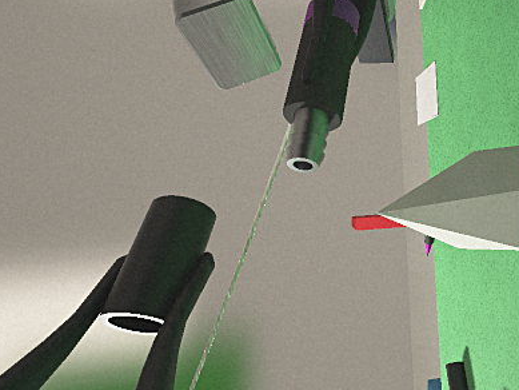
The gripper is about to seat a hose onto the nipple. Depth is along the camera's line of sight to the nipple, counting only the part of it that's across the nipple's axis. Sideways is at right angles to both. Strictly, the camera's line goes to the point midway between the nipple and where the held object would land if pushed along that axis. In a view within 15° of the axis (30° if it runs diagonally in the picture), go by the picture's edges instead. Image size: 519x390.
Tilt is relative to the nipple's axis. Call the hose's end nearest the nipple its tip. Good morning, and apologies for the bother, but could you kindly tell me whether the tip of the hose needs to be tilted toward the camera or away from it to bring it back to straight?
Toward
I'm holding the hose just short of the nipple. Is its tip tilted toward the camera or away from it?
Away from the camera.
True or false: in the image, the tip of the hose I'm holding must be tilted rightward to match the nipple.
False
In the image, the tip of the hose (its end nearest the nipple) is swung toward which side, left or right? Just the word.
right
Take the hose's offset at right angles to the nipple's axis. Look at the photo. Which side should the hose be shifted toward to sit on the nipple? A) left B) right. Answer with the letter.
B
